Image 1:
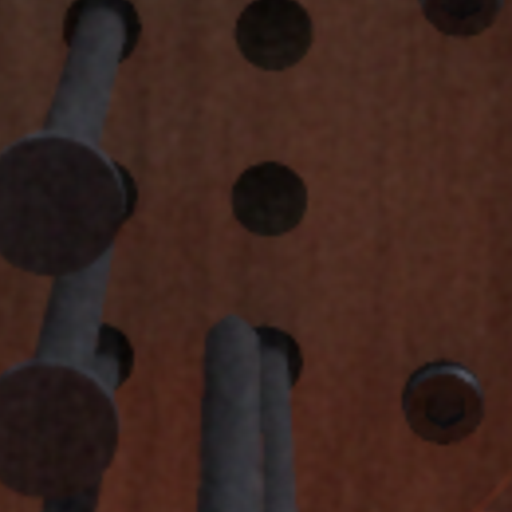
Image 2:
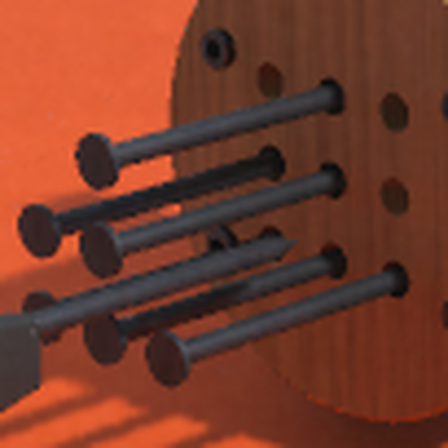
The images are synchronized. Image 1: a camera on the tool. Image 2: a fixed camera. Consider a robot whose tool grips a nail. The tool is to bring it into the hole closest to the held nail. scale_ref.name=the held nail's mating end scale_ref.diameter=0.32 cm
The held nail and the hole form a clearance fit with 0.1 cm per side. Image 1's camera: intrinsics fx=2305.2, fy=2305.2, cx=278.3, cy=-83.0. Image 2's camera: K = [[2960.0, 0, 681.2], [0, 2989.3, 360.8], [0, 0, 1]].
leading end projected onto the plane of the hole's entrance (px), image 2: (381, 213)
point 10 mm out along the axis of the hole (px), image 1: (271, 244)
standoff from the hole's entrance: 16.1 mm
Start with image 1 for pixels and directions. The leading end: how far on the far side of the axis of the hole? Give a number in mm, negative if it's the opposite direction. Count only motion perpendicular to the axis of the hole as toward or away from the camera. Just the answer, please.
2.6
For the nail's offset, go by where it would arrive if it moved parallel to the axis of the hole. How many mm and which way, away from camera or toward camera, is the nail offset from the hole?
2.6 mm away from the camera.
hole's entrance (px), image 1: (269, 199)
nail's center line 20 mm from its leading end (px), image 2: (183, 277)
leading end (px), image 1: (231, 317)
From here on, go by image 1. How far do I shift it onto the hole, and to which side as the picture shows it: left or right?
2.5 mm to the right
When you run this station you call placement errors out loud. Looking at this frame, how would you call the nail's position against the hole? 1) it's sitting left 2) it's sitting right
1
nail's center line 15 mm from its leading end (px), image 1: (230, 409)
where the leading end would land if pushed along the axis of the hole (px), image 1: (232, 238)
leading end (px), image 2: (296, 241)
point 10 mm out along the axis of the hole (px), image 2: (342, 213)
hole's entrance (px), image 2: (395, 197)
